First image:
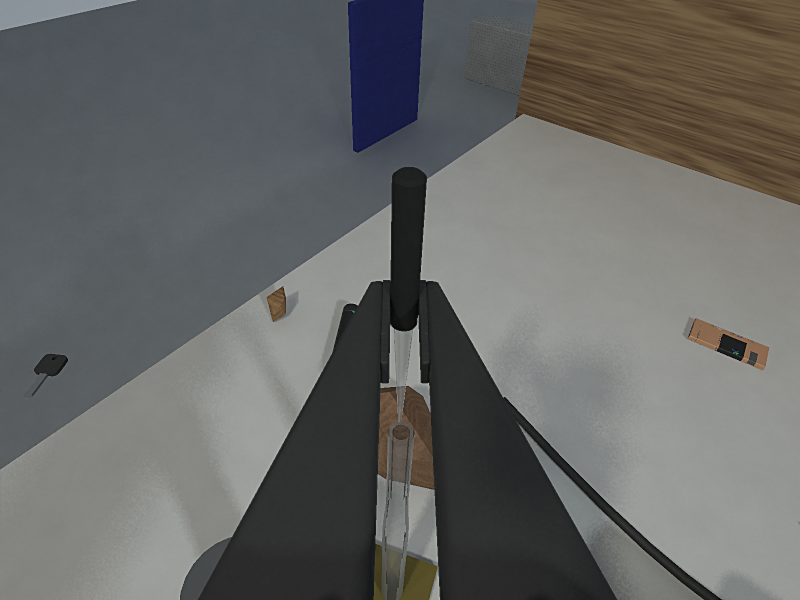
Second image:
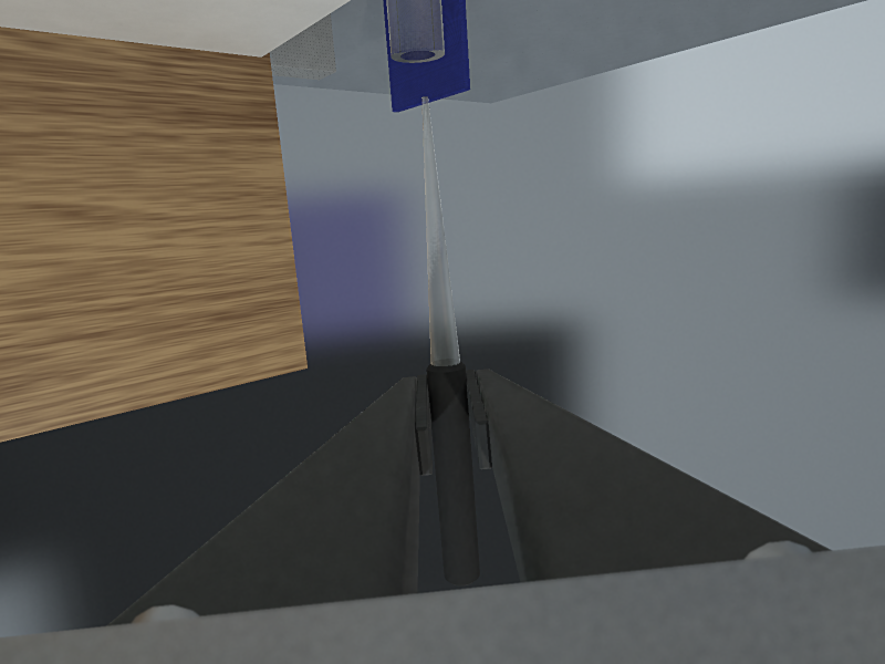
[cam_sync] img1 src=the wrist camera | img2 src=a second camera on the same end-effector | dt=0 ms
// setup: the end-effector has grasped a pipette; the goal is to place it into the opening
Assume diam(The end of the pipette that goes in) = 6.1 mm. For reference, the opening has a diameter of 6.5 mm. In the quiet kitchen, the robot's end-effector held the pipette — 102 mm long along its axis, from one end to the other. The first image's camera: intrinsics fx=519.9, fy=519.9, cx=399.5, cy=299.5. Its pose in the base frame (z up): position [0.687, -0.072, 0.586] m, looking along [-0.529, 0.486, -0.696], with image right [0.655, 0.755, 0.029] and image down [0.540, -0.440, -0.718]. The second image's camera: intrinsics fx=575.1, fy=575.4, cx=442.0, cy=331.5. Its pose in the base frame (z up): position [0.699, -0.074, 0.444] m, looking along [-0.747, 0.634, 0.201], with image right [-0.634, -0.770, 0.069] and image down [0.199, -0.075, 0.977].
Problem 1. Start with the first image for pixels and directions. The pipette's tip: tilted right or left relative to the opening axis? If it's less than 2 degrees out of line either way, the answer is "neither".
neither
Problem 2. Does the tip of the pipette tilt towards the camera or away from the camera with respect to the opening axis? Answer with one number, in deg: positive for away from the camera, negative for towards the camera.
0
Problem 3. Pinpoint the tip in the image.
(399, 421)
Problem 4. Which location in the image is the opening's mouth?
(401, 432)
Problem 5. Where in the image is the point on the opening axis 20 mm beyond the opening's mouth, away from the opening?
(402, 401)
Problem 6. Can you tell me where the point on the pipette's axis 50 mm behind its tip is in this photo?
(403, 328)
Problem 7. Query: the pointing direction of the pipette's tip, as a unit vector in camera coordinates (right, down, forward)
[-0.02, 0.72, 0.70]
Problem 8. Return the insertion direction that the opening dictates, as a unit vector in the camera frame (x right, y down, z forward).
[-0.03, 0.72, 0.70]
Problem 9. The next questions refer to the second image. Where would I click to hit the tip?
(424, 97)
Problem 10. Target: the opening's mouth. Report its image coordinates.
(417, 55)
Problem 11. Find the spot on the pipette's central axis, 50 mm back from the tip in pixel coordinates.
(444, 352)
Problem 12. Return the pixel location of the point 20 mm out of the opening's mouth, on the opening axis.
(425, 166)
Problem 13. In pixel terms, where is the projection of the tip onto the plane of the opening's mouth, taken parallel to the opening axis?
(421, 55)
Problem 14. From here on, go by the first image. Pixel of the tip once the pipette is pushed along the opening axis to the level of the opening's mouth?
(399, 432)
